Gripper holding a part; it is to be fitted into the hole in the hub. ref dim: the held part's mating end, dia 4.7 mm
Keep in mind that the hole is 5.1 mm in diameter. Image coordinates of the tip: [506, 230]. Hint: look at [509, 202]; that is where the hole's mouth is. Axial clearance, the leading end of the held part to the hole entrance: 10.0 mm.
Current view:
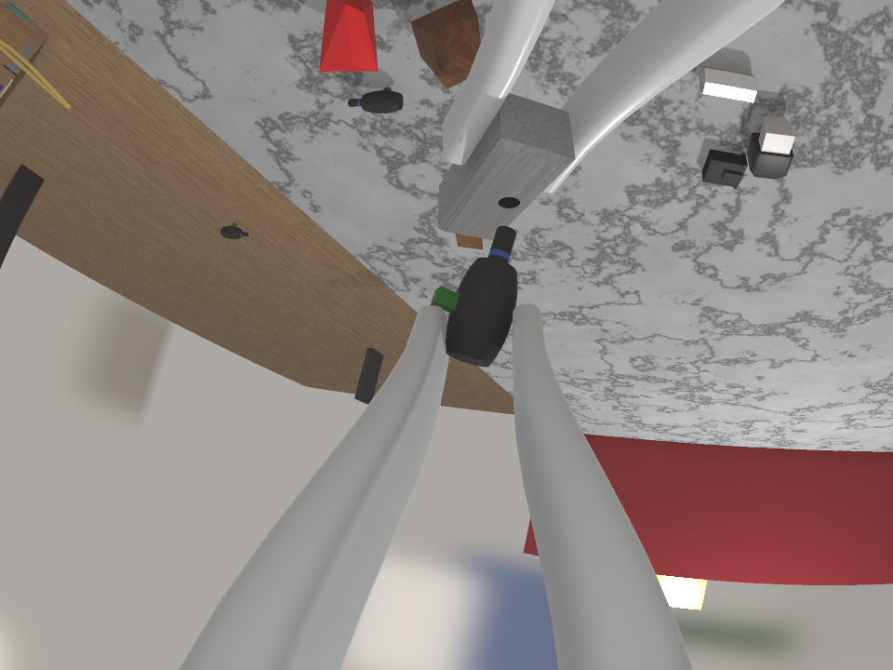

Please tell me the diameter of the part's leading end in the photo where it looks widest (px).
21 px

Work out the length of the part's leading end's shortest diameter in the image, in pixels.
9 px

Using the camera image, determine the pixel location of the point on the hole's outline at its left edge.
[498, 203]

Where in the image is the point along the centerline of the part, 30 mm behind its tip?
[469, 355]

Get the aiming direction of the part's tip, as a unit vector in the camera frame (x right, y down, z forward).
[0.30, -0.93, 0.19]

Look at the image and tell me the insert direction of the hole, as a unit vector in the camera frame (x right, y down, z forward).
[0.03, -0.97, 0.26]

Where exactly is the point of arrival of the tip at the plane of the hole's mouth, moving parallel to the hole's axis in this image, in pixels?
[505, 193]

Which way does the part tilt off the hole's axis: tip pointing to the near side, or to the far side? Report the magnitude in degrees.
near side, 1 degree

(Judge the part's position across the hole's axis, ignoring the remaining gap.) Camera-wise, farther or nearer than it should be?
Nearer

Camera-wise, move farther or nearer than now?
Farther

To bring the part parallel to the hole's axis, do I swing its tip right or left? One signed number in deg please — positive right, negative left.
-16

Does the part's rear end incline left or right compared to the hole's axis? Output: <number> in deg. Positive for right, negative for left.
-16

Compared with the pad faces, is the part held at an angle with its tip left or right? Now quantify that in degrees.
right, 16 degrees

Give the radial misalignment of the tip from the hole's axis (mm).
4.3 mm
